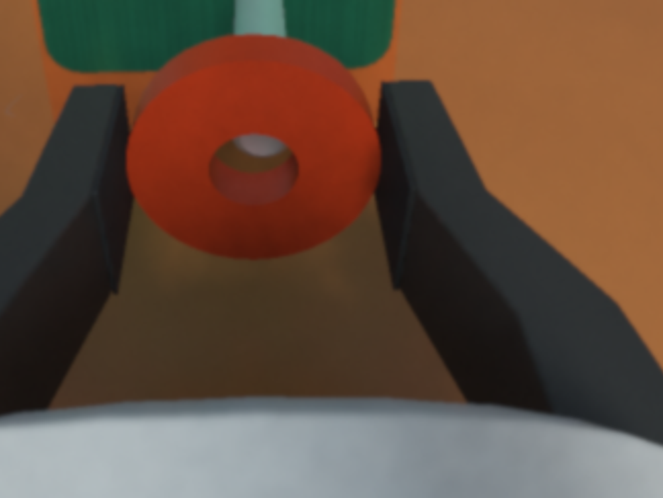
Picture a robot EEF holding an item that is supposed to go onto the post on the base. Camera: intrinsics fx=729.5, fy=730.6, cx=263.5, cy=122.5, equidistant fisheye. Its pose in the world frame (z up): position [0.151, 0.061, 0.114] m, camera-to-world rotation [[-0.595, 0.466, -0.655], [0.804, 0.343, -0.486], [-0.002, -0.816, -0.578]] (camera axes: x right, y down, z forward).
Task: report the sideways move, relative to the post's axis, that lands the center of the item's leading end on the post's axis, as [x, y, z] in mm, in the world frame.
[-1.0, 1.3, -0.5]
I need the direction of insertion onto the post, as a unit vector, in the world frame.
[-0.79, -0.61, 0.00]
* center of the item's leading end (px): (253, 139)
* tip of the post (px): (263, 137)
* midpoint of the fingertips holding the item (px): (253, 133)
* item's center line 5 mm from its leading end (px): (253, 158)
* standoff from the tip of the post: 1.4 mm
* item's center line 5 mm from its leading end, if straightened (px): (253, 158)
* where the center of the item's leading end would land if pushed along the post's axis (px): (253, 134)
